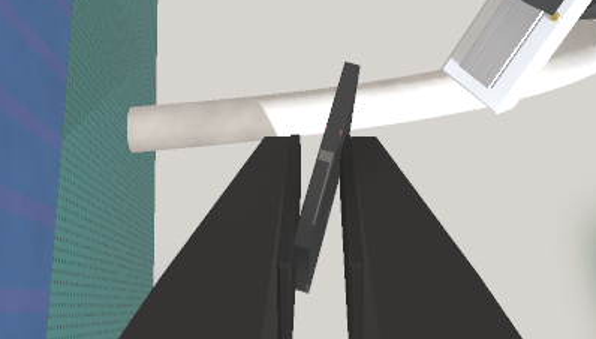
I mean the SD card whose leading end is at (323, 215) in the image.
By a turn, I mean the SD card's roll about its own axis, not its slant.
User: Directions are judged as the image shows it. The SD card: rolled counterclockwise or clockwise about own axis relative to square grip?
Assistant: Clockwise
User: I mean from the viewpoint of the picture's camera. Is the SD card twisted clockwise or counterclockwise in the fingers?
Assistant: Clockwise
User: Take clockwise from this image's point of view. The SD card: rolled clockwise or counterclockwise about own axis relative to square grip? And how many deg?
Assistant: 16 degrees clockwise
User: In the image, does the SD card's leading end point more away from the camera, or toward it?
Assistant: Away
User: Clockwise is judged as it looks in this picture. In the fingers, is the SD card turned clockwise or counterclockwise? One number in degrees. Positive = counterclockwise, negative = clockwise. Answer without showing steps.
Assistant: -16
